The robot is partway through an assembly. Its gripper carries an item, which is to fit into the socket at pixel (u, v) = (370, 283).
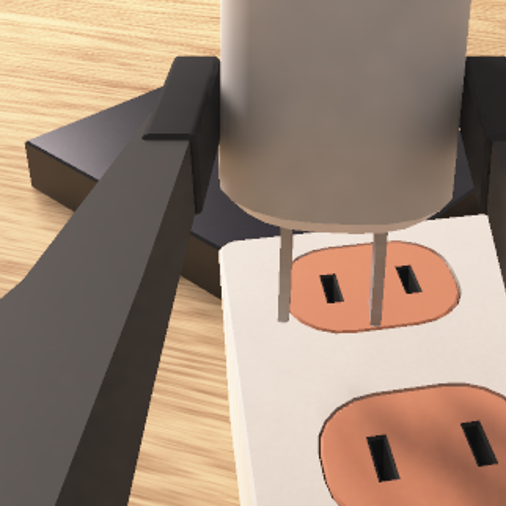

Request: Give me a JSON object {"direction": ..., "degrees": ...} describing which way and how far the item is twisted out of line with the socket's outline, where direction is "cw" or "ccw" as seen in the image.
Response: {"direction": "cw", "degrees": 11}

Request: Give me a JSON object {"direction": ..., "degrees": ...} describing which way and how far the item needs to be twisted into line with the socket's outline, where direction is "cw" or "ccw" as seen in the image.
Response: {"direction": "ccw", "degrees": 11}

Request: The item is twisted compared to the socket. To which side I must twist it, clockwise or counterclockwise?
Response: Counterclockwise

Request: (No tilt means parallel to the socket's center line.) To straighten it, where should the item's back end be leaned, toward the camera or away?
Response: It should be leaned toward the camera.

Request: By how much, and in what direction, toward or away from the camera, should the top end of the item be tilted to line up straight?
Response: 7° toward the camera

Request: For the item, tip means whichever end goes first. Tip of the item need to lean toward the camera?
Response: No

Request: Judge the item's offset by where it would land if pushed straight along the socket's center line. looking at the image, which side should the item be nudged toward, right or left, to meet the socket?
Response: right

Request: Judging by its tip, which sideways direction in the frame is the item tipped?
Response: Left

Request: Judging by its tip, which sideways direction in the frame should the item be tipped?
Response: Right

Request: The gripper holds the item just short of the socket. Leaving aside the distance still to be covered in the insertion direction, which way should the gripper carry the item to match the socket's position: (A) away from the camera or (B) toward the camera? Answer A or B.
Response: A

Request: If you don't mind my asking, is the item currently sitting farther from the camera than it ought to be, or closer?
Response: closer

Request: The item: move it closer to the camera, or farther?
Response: Farther
